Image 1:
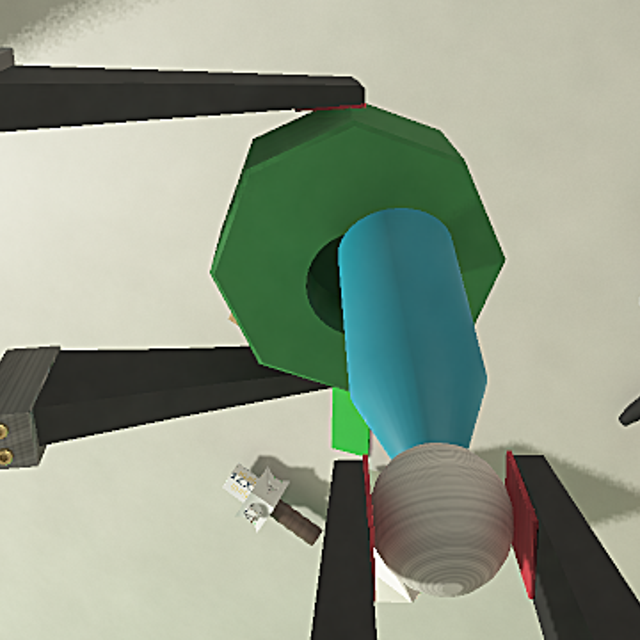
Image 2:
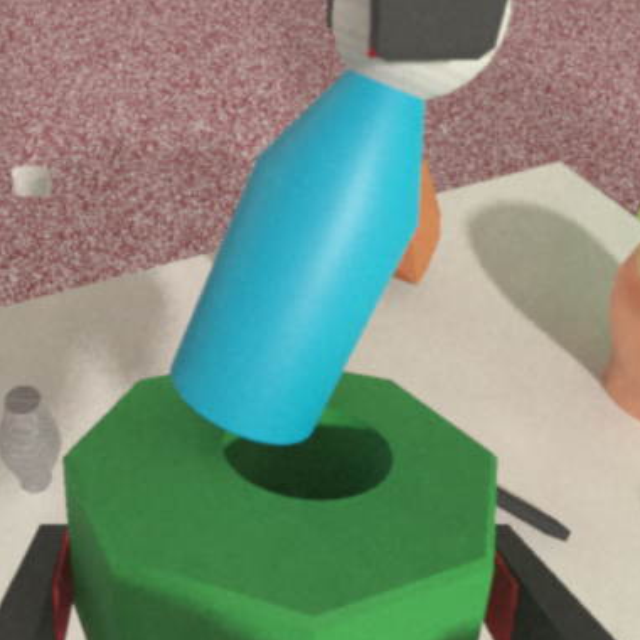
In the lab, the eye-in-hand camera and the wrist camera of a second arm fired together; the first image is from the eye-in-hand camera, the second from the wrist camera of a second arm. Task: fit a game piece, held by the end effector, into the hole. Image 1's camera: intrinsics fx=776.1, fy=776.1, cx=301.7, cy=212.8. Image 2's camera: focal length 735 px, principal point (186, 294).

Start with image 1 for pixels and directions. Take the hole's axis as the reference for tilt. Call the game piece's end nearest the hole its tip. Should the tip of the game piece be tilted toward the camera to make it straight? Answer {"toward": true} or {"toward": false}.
{"toward": false}
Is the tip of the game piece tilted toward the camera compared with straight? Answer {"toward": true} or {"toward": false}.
{"toward": true}
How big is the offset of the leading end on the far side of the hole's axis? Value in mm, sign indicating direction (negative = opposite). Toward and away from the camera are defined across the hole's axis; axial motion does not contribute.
-9.0
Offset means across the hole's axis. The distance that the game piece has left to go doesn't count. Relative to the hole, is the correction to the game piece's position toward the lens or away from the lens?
Away from the lens
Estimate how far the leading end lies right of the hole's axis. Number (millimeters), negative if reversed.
+9.6
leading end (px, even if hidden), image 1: (395, 251)
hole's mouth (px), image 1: (363, 284)
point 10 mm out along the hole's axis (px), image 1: (367, 301)
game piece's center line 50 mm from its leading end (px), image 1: (424, 426)
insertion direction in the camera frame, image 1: [-0.01, -0.32, 0.95]
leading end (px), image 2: (241, 396)
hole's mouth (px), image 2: (306, 447)
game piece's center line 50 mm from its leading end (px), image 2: (363, 132)
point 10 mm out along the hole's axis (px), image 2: (309, 396)
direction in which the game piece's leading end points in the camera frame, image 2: [-0.35, 0.87, 0.36]
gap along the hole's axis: 5.7 mm
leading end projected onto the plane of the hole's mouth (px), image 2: (240, 424)
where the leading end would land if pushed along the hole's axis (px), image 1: (392, 243)
